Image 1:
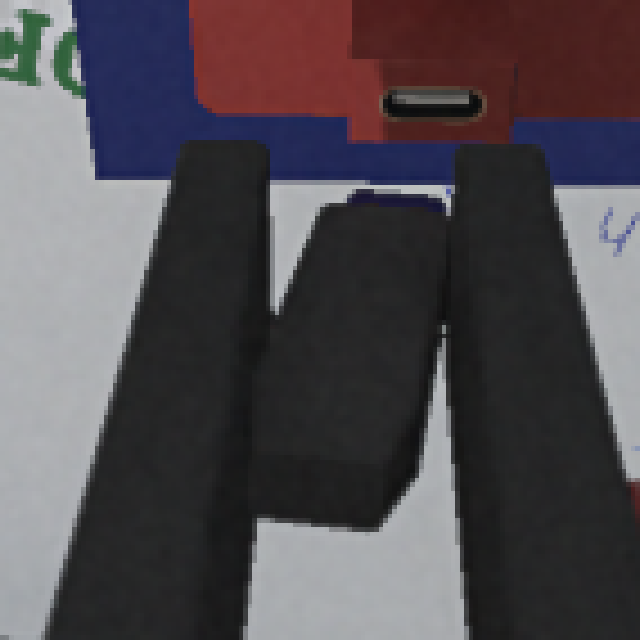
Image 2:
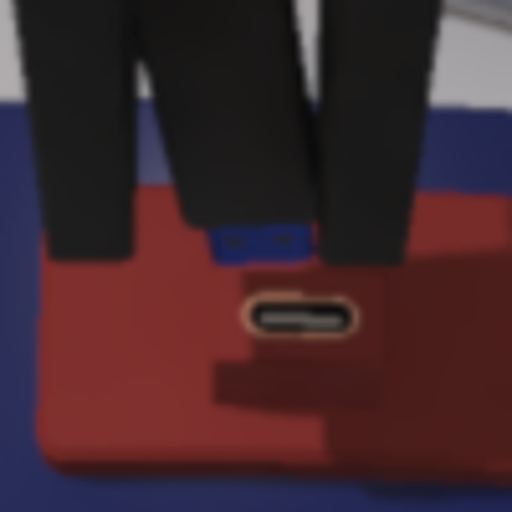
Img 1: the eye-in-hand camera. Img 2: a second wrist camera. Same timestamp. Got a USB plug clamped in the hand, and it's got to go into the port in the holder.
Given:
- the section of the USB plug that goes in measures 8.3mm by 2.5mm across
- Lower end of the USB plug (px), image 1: (397, 205)
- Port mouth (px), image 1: (432, 104)
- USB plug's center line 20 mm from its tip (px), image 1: (363, 325)
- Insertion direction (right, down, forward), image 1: [0.02, -0.60, 0.80]
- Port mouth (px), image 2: (300, 316)
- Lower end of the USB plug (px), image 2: (263, 254)
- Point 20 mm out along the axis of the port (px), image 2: (310, 217)
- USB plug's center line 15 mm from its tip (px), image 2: (239, 131)
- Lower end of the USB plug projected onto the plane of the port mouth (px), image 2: (260, 320)
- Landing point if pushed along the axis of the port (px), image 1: (394, 108)
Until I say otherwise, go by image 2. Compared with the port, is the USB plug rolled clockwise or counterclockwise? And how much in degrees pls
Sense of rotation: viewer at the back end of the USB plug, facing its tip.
0 degrees
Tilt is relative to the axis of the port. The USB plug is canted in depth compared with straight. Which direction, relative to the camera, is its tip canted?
Toward the camera
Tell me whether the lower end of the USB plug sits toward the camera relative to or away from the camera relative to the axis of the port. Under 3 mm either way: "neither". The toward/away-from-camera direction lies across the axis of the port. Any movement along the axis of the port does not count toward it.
neither
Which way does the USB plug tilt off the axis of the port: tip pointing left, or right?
Right
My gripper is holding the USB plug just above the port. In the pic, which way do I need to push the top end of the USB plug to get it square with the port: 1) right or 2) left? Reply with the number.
1
